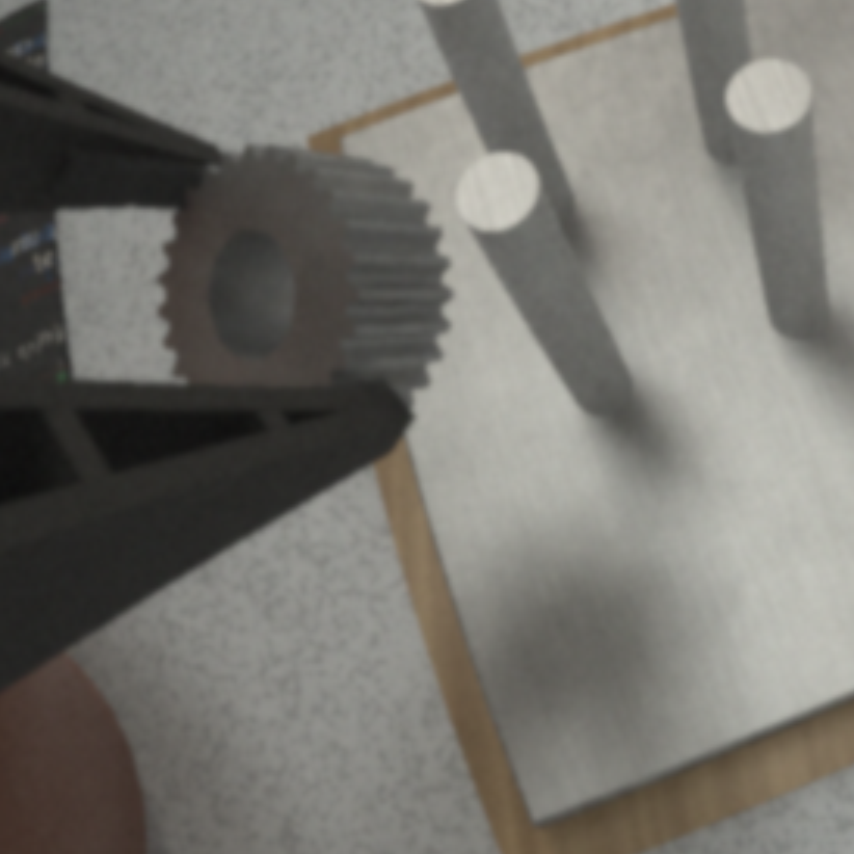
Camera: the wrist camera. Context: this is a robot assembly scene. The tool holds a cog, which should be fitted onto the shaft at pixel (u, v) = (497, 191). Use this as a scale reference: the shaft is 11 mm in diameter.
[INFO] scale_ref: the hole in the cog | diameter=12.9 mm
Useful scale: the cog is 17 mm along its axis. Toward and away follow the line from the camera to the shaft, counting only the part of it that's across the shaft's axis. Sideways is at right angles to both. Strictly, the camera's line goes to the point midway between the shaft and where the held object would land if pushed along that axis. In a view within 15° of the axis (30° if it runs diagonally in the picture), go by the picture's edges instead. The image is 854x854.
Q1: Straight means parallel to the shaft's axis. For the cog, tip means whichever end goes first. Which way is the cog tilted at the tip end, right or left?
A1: Right

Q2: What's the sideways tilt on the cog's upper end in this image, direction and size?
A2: Left, 27°

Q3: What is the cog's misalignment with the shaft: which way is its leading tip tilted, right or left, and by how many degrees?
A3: Right, 27 degrees

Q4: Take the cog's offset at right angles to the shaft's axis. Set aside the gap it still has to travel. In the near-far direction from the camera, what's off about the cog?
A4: It's too near the camera.

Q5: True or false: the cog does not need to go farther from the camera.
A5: False

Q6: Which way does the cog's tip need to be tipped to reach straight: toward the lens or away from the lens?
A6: Toward the lens, by 9°.

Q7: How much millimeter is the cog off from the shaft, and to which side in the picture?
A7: 22 mm to the left

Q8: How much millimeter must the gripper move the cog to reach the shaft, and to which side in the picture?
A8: 22 mm to the right

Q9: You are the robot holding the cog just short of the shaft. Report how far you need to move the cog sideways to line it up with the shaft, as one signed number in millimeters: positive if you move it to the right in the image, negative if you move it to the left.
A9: +22 mm
